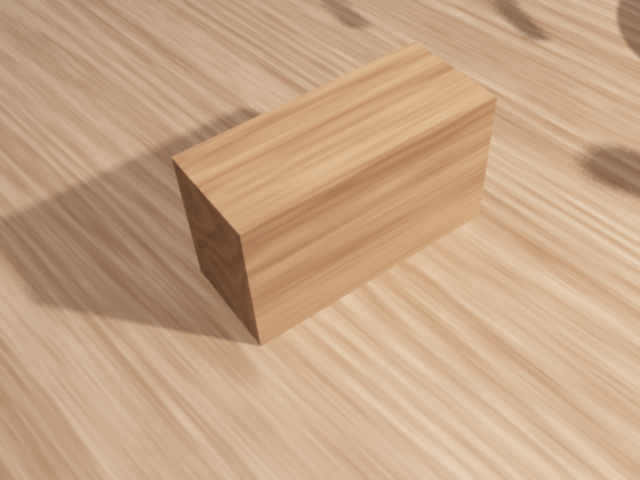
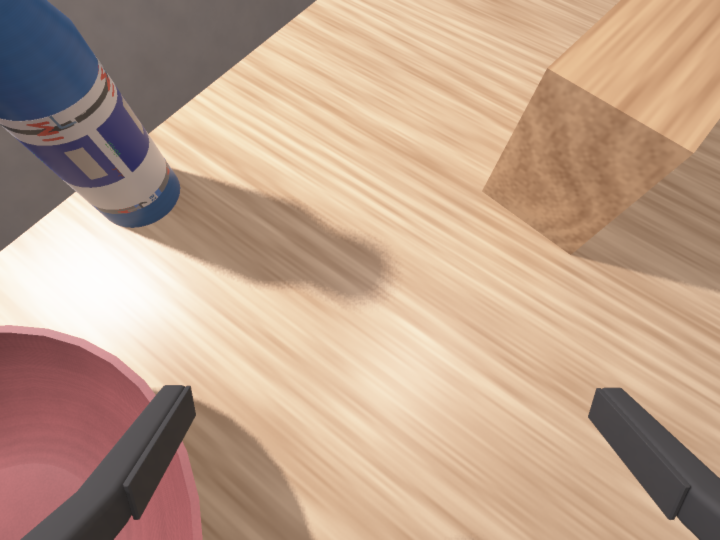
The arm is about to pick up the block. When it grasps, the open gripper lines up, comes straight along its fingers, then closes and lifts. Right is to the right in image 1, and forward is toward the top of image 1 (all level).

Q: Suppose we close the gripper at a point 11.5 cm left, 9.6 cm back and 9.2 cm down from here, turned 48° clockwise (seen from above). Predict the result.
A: A finger hits the table on the way in.
